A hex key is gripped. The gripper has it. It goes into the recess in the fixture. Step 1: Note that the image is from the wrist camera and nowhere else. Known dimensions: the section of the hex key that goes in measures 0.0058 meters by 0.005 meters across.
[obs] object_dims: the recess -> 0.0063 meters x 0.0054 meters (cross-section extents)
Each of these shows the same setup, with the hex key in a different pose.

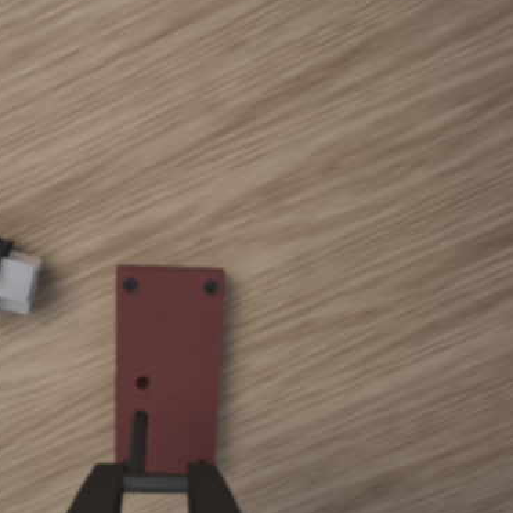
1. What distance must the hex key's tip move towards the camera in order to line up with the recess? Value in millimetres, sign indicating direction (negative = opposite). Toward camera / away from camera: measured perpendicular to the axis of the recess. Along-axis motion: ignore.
0

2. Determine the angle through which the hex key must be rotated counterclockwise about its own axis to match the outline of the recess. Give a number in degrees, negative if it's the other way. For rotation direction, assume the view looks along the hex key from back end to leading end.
0

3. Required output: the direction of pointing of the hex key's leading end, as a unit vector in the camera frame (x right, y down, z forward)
[-0.05, -0.28, 0.96]

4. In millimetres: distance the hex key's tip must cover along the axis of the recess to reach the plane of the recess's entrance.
30 mm

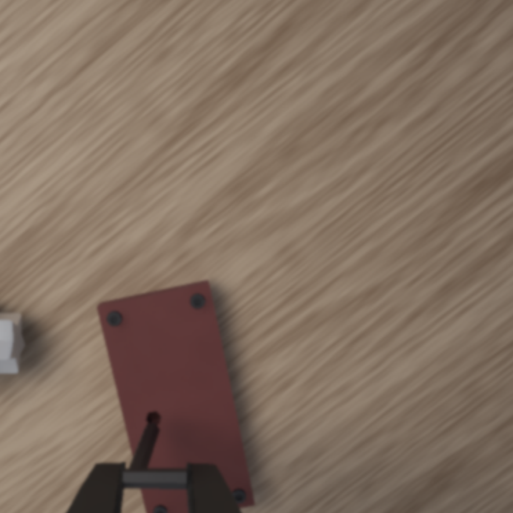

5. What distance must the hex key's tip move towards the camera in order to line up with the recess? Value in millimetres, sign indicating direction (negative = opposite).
0

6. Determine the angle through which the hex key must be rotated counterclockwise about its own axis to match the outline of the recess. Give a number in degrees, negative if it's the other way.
11

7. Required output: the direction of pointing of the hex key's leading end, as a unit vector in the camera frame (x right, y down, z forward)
[0.05, -0.13, 0.99]

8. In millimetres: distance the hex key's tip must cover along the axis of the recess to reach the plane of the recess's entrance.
12 mm

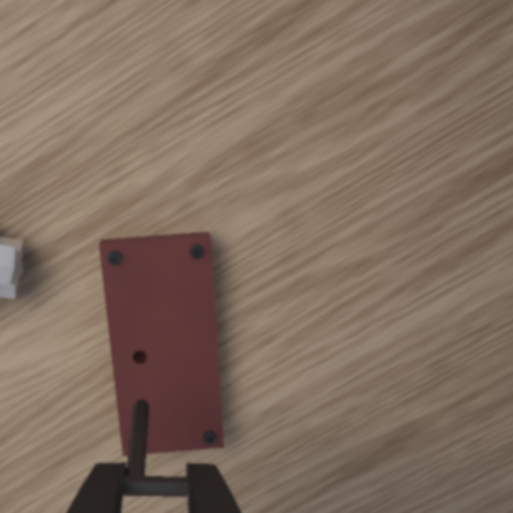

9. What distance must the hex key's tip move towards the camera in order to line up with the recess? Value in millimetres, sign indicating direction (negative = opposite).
7

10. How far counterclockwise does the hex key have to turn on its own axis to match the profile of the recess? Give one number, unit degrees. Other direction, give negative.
6

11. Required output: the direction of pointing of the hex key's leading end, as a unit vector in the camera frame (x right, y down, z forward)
[-0.03, -0.39, 0.92]

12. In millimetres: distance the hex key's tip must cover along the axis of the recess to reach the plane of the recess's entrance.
28 mm

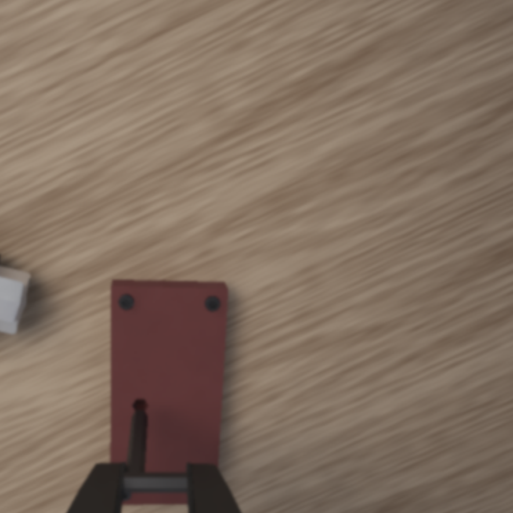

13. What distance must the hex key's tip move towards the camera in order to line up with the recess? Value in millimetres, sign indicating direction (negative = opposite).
-2

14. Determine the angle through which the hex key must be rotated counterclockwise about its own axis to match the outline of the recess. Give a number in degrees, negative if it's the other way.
-1

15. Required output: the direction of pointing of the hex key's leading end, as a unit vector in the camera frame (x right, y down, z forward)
[-0.05, -0.28, 0.96]

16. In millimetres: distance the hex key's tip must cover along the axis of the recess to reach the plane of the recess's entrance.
12 mm

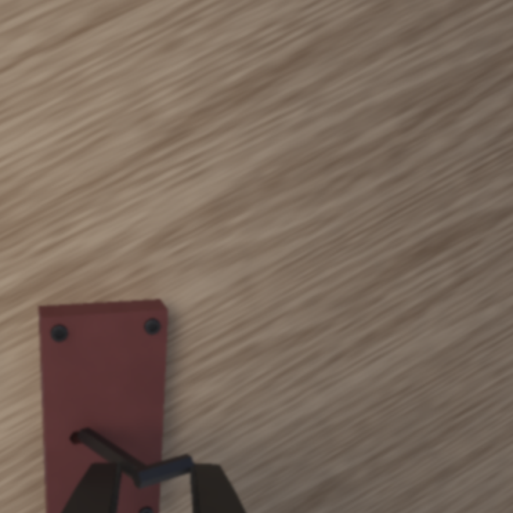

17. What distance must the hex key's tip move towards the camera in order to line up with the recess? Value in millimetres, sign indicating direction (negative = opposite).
-1

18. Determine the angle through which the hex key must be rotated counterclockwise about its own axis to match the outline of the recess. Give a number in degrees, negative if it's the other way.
0

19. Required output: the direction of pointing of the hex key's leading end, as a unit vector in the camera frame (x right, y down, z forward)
[-0.55, -0.11, 0.83]

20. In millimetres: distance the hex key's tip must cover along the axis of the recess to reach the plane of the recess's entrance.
1 mm

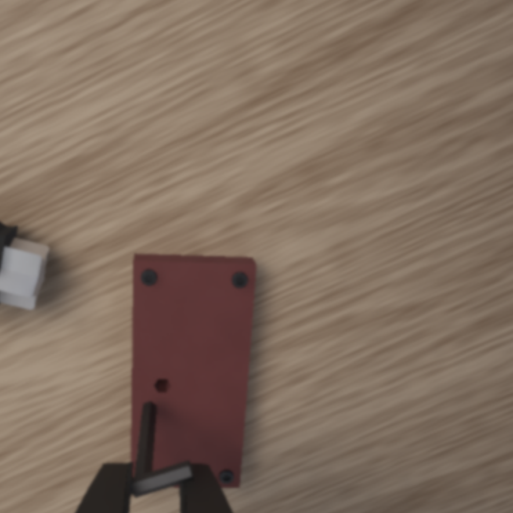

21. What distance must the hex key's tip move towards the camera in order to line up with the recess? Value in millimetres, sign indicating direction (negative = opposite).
6

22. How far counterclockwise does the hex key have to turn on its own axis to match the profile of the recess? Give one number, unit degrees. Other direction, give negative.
-22

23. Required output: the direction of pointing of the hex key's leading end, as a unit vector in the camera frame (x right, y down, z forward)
[-0.02, -0.37, 0.93]

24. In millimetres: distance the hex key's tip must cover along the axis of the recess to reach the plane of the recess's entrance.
6 mm

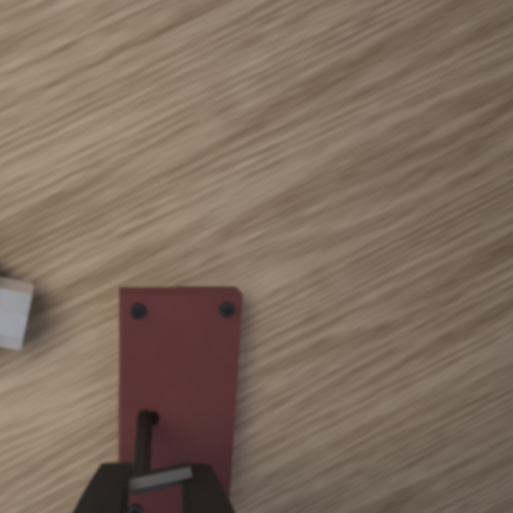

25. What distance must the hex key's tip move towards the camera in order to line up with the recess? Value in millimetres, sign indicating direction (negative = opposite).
-2

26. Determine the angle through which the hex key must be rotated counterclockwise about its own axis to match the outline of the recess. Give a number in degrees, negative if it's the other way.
-14

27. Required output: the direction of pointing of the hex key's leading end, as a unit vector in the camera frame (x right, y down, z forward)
[-0.05, -0.28, 0.96]

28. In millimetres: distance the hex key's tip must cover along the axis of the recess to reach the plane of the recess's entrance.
1 mm
